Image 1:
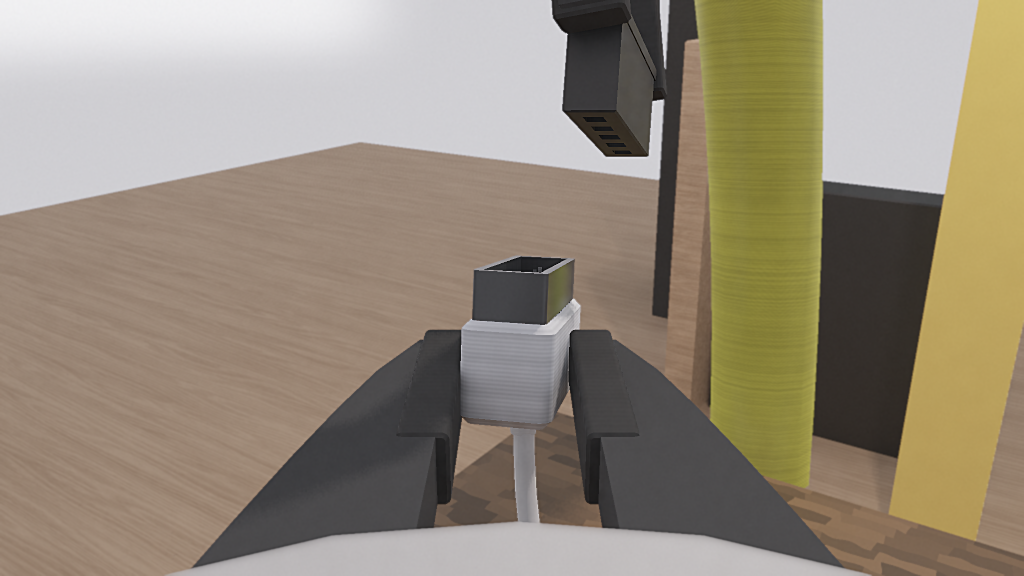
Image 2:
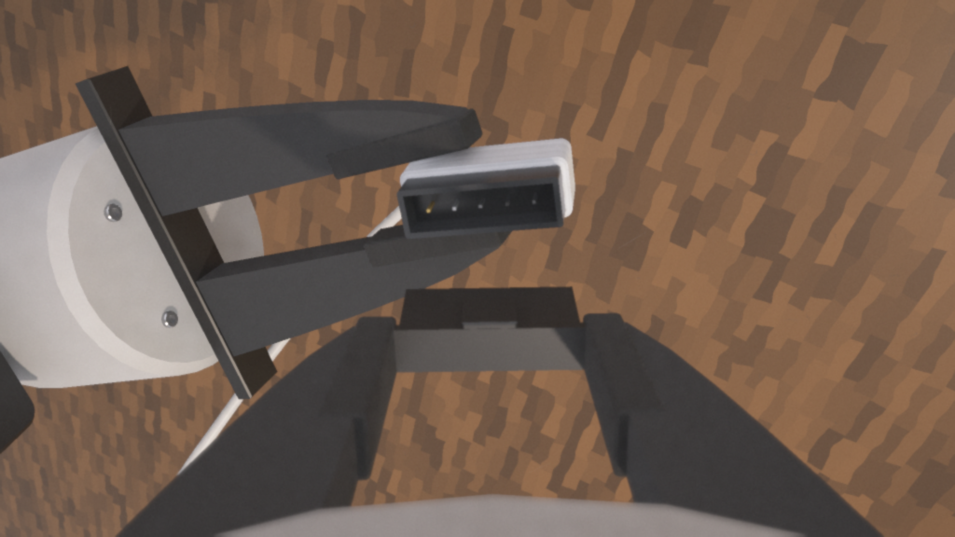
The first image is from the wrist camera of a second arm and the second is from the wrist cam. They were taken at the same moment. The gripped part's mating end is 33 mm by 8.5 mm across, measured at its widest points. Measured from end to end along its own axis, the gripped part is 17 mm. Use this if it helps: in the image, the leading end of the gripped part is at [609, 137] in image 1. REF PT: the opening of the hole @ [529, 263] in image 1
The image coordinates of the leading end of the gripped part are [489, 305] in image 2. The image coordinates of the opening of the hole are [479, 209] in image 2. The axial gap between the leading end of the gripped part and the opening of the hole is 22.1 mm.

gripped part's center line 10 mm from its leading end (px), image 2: [489, 331]
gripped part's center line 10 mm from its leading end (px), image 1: [613, 79]
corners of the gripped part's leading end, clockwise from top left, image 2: [406, 288], [572, 285], [570, 322], [408, 325]
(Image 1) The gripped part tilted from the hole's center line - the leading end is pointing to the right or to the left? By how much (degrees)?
1.5° left
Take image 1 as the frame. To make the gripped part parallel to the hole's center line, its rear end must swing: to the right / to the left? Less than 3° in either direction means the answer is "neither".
neither
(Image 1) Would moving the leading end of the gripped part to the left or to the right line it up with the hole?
left
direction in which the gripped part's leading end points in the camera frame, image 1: [-0.07, 1.00, -0.03]
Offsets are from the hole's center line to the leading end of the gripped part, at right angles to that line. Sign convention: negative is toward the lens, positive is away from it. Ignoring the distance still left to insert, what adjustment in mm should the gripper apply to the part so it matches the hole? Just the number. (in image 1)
-2.1
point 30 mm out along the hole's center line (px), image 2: [454, 269]
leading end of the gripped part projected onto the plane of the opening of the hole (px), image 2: [503, 258]
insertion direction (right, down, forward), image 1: [-0.04, 0.99, 0.11]
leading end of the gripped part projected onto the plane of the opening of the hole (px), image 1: [603, 265]
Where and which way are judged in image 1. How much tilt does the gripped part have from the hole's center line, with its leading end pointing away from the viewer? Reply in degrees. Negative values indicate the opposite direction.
-8.5
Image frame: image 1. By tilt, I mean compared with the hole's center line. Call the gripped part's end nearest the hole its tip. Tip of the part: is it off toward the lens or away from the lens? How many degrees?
Toward the lens, 8.5°
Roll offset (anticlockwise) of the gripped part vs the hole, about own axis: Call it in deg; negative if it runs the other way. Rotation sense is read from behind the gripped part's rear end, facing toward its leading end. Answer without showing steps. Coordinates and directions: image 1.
-7.5
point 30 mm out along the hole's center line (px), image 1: [537, 86]
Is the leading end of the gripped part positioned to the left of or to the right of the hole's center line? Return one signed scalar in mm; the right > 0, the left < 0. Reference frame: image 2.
+8.6
